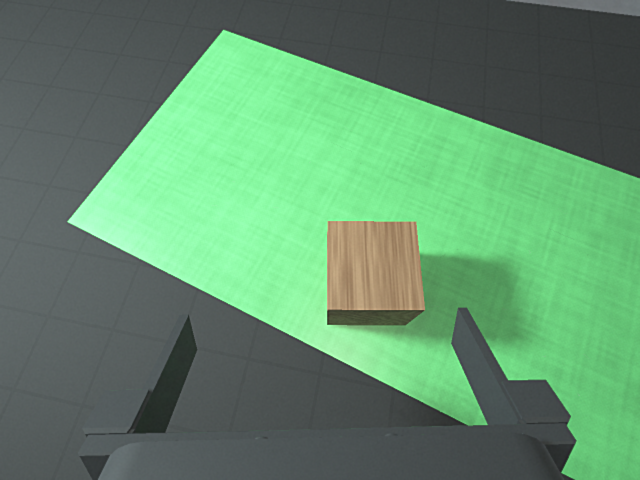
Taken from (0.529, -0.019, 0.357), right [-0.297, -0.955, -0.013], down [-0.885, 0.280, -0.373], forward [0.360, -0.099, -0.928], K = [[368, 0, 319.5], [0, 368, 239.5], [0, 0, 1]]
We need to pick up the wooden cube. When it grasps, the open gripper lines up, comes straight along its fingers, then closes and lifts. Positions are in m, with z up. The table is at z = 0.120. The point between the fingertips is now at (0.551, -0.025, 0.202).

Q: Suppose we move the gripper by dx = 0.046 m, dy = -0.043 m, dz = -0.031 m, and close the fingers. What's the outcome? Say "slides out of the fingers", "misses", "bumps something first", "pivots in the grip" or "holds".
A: holds
